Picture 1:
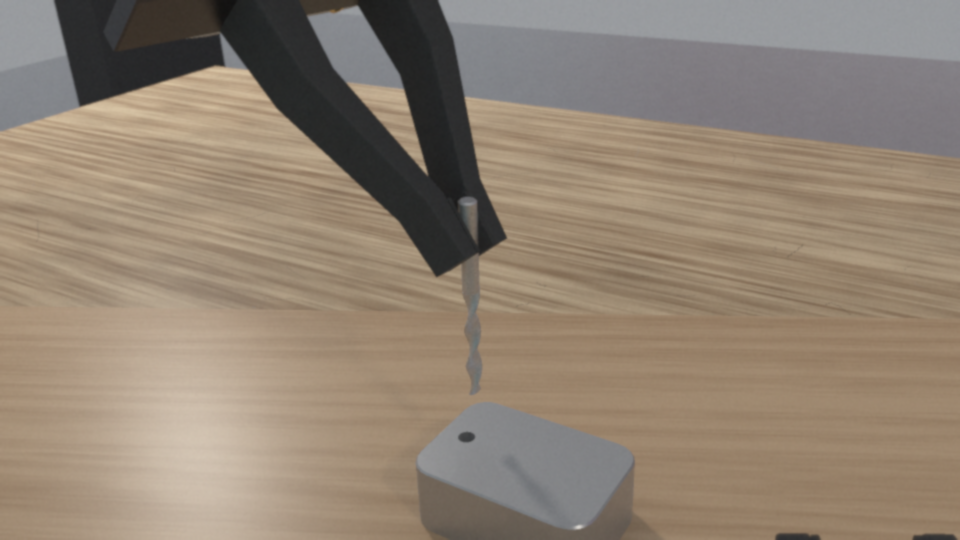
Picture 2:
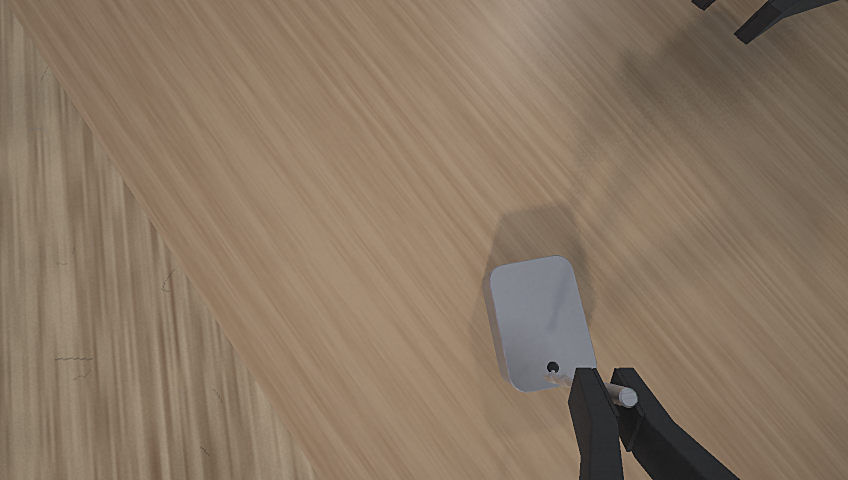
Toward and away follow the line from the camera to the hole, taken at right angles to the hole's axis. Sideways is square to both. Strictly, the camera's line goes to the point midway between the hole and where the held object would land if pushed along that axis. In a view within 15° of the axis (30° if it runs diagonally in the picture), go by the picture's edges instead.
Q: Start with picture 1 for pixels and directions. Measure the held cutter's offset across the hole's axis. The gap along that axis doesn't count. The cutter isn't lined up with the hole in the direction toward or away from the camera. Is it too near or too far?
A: Too far
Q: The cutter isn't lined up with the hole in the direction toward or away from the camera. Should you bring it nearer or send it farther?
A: Nearer
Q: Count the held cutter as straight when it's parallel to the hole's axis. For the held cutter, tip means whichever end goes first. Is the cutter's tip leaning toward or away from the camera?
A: It's leaning away from the camera.
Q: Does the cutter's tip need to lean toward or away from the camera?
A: It needs to lean toward the camera.
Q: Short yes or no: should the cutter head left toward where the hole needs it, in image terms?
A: Yes
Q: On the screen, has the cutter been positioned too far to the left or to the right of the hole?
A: It has been positioned too far to the right.
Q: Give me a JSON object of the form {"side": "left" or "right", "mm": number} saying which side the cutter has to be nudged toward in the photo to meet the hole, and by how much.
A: {"side": "left", "mm": 3.0}
